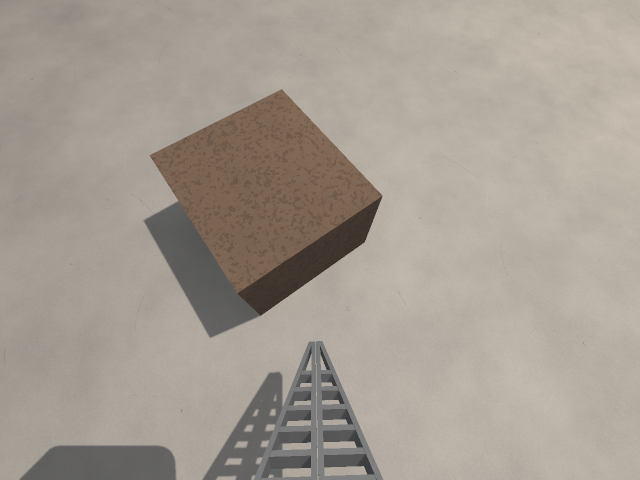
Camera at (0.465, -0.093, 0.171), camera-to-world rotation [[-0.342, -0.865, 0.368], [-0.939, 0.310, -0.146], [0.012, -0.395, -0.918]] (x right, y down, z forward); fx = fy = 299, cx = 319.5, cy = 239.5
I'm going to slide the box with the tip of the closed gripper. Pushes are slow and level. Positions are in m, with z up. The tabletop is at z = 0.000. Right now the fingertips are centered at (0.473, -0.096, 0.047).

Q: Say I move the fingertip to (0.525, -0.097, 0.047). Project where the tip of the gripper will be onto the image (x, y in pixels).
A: (279, 231)

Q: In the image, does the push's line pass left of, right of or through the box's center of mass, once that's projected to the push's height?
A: Through it

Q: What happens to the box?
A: It slides along with almost no turn.
